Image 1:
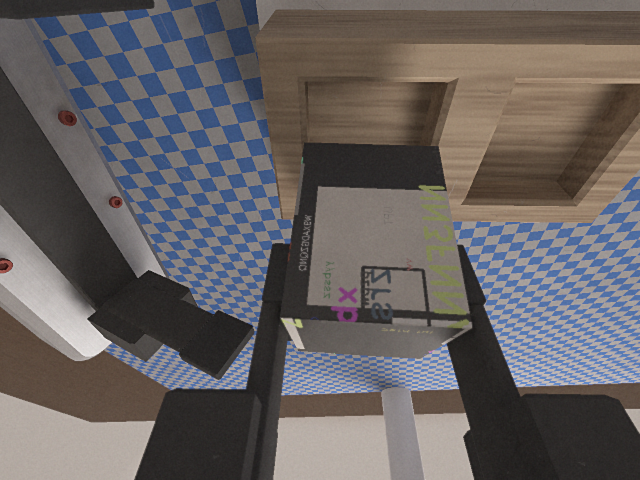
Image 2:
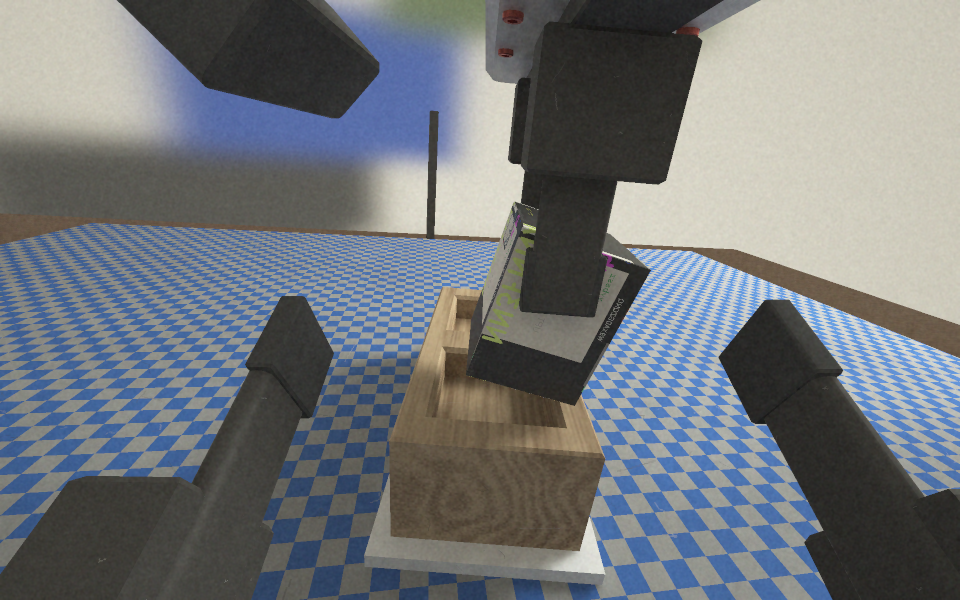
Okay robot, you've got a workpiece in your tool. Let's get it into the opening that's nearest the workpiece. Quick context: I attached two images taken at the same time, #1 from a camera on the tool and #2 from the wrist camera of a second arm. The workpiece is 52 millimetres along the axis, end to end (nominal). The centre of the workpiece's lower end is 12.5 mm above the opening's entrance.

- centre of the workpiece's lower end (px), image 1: (364, 188)
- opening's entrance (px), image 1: (369, 151)
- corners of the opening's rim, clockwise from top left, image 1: (304, 83), (450, 84), (416, 200), (309, 199)
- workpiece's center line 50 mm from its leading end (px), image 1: (364, 333)
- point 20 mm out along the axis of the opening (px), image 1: (374, 183)
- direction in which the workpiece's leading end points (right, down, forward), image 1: [0.06, -0.87, 0.49]
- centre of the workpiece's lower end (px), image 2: (517, 358)
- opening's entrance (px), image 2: (495, 381)
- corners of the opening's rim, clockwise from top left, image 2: (445, 348), (542, 356), (560, 423), (431, 413)
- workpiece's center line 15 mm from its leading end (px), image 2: (531, 326)
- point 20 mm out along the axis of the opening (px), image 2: (500, 337)
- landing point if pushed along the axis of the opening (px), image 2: (513, 385)
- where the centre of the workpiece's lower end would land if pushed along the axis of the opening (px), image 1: (361, 168)
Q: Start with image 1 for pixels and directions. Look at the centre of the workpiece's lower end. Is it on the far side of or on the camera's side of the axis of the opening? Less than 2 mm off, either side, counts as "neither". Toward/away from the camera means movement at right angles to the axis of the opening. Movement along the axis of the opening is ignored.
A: far side
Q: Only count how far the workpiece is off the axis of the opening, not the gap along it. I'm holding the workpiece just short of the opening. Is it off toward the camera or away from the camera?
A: It's off away from the camera.
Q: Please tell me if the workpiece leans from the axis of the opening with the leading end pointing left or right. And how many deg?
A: right, 5°
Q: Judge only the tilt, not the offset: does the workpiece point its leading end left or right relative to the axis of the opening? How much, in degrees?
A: right, 5°
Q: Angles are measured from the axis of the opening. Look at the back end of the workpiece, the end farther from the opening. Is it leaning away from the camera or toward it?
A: Away
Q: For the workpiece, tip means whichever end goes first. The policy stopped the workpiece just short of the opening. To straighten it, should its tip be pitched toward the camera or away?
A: Its tip should be pitched away from the camera.
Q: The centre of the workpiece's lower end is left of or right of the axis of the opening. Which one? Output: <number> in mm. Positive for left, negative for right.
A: 4
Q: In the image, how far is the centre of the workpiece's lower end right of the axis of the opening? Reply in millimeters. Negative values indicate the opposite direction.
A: -4
